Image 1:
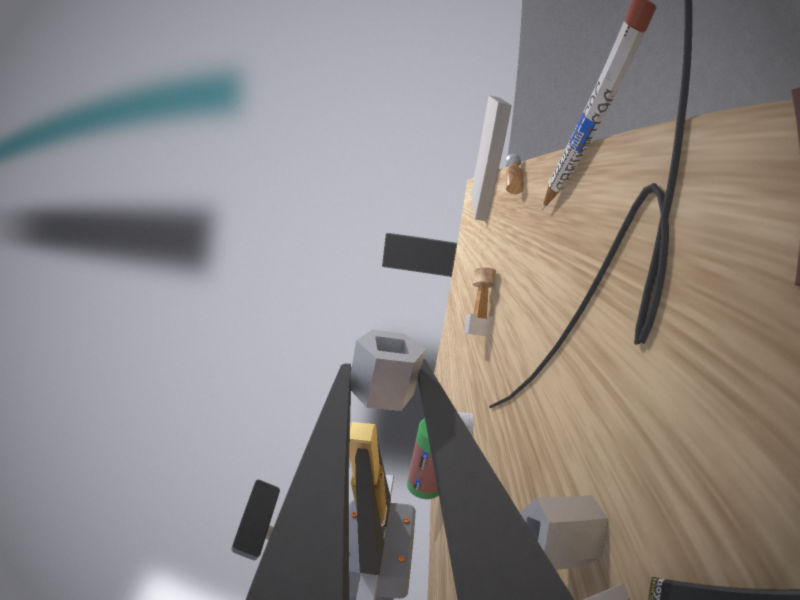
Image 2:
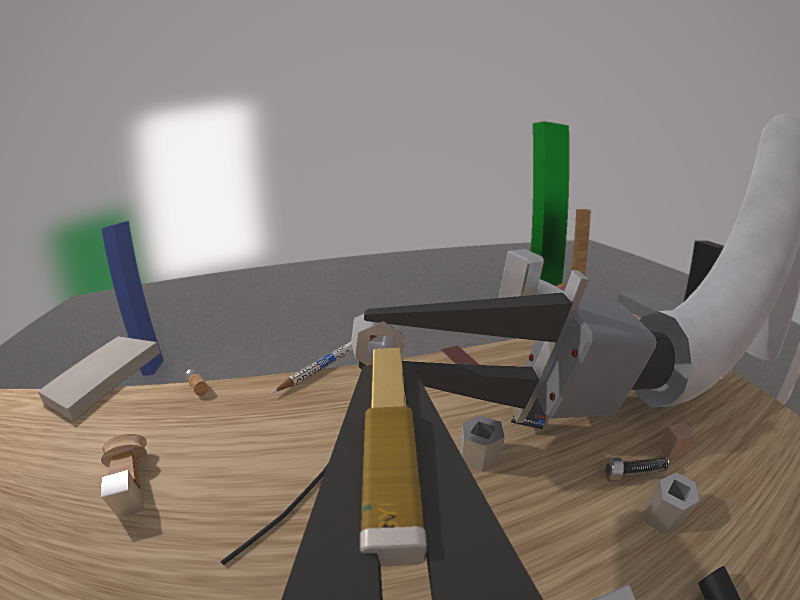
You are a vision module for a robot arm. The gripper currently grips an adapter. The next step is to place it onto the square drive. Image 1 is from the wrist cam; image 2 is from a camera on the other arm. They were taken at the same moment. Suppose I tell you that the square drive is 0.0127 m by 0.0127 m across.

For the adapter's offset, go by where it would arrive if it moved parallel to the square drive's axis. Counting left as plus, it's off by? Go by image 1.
-11 mm

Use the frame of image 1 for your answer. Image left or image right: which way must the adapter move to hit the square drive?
Image left

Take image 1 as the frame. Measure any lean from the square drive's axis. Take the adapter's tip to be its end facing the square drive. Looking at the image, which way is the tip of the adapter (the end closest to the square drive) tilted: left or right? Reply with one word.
left

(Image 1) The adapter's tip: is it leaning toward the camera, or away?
toward

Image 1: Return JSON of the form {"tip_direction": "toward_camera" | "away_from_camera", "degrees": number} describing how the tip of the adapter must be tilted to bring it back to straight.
{"tip_direction": "away_from_camera", "degrees": 8}

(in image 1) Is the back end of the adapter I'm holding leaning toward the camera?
No.

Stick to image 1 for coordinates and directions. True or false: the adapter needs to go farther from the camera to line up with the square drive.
False

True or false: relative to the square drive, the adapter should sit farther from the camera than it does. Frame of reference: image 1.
False

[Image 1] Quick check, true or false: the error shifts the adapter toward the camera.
False

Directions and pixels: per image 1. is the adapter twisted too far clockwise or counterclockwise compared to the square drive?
counterclockwise

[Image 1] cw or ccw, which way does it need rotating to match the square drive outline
cw
